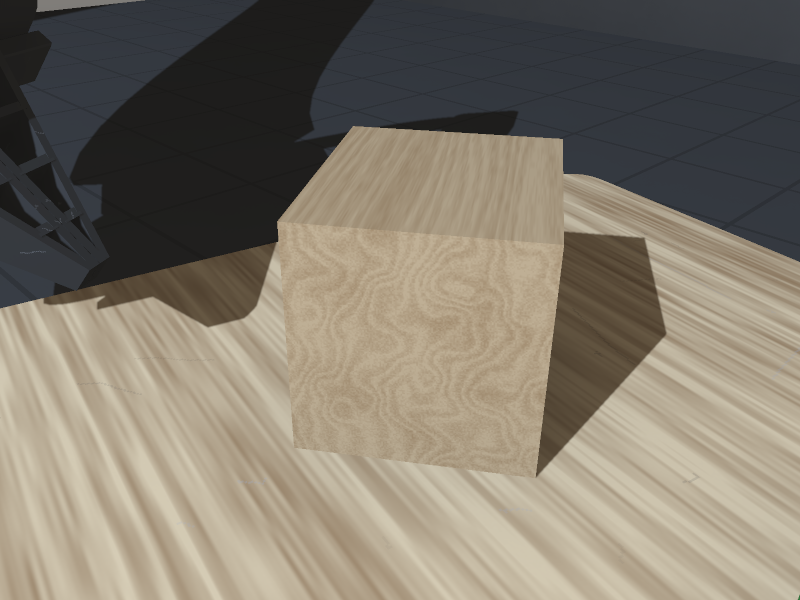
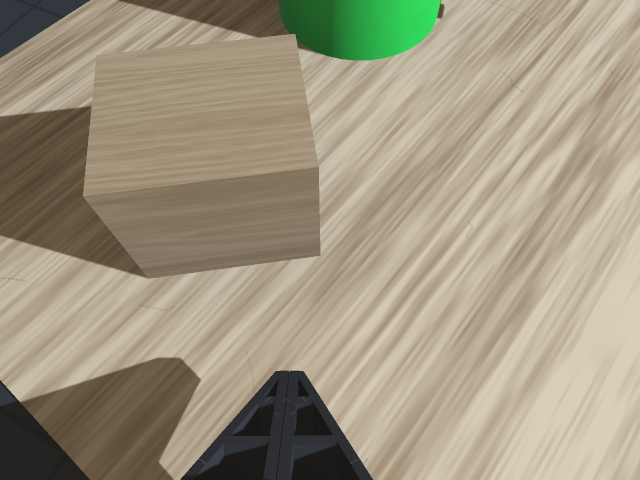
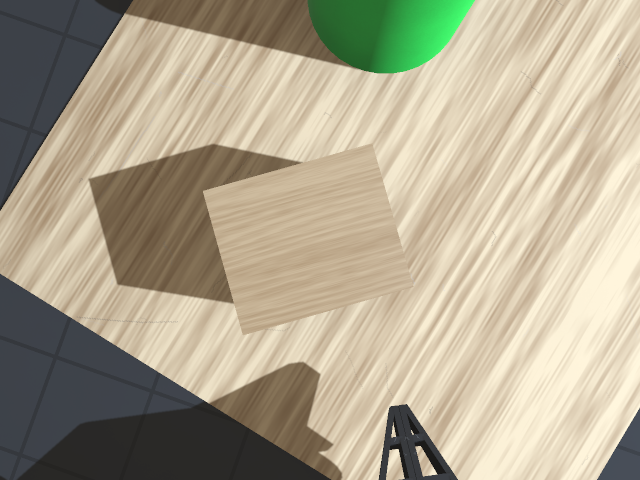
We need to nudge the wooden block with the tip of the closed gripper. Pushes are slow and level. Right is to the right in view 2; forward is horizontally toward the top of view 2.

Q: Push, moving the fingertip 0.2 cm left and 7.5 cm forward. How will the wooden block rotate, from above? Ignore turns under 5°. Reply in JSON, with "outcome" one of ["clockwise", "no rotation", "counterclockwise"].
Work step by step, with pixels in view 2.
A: The push goes from [290, 382] to [289, 170].
In view 2, it goes mostly up.
The center of mass is at [217, 163]. Projected to the push's height, it's at [215, 157].
The push's line passes right of the center of mass.
Pushing up, right of the center of mass, turns it counterclockwise.
Answer: {"outcome": "counterclockwise"}
